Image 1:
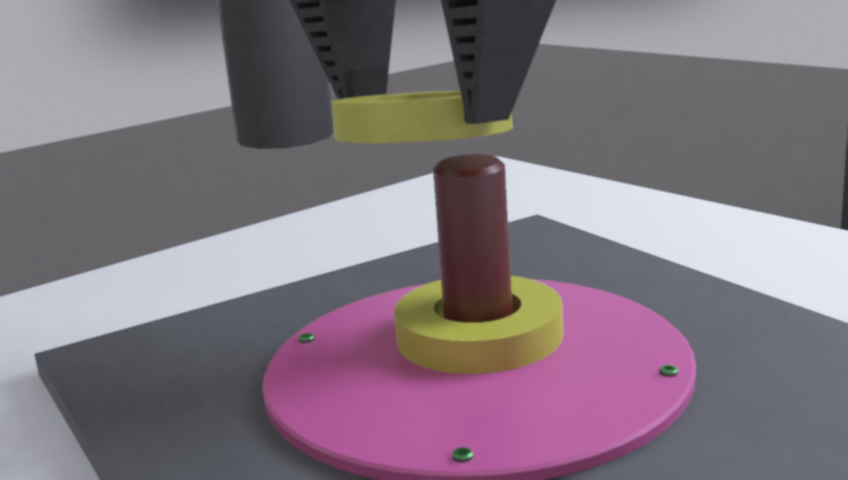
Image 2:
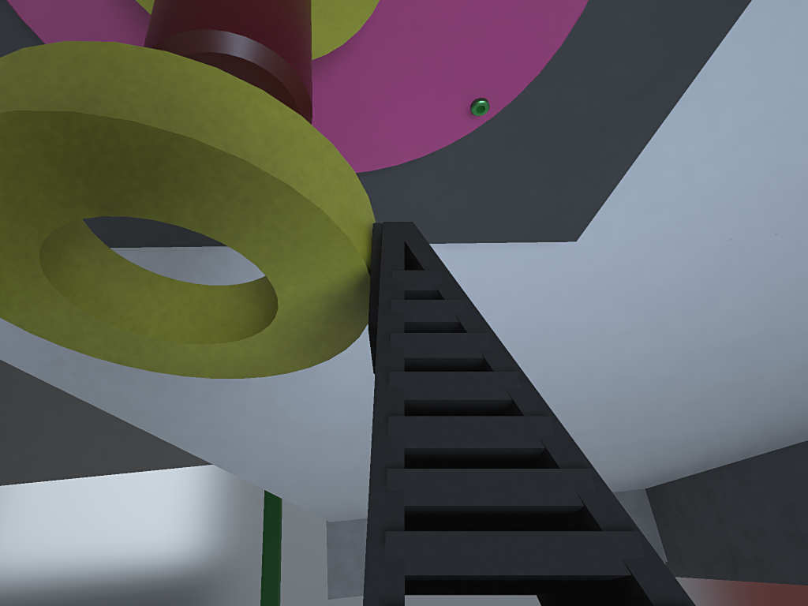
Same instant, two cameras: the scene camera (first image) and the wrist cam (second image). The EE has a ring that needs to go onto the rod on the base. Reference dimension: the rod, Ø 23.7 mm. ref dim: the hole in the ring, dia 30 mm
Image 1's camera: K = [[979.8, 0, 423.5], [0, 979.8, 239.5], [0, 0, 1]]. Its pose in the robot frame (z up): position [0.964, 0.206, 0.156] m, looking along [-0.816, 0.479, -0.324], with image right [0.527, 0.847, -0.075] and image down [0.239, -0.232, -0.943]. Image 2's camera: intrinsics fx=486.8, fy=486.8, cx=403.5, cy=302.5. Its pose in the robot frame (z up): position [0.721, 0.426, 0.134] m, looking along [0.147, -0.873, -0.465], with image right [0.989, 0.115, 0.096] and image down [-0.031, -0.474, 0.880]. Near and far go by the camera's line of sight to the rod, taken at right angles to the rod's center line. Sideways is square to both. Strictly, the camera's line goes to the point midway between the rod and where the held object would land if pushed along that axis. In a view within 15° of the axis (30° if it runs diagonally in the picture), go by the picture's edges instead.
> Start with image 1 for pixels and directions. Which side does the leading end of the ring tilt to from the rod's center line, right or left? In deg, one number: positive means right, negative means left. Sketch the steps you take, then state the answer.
Leading end at (423, 133)
10 mm back along its center line: (421, 101)
If it were straight, that would be at (421, 102)
The difference has a component of 0.5 px right
At about 3.15 px/mm, that's 0.5 / 3.15 = 0.2 mm
Its rear end leans asin(0.2 / 10) = 1° that way, so its leading end points left
=> -1
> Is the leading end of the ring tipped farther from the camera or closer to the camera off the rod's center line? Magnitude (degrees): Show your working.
If it were straight, the ring would be seen about 77° from end-on
It's seen about 85° from end-on
Its rear end leans 85 - 77 = 8° farther from the camera, so its leading end points closer to the camera
=> 8° closer
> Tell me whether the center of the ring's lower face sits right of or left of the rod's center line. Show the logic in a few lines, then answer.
Leading end at (423, 133), rod at (468, 162)
Gap along the axis ≈ 10.5 mm
Pushed straight on, it lands at (425, 165)
Its miss has a component of 43.0 px left
Scale that way ≈ 3.09 px/mm
Offset = 43.0 / 3.09 = 13.9 mm
=> left
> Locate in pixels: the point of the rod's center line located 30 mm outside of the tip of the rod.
(462, 69)
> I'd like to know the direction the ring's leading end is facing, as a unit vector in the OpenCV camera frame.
[0.06, 0.98, 0.19]
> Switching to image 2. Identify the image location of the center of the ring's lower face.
(188, 227)
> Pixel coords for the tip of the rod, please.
(228, 117)
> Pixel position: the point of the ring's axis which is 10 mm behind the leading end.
(170, 281)
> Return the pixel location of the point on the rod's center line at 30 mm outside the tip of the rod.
(209, 303)
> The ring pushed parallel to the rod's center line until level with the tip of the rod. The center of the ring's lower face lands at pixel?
(195, 175)
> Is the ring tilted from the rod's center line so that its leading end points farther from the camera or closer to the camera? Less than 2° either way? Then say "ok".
farther
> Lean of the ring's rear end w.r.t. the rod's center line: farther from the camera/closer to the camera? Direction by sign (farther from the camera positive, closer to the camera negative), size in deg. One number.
-3
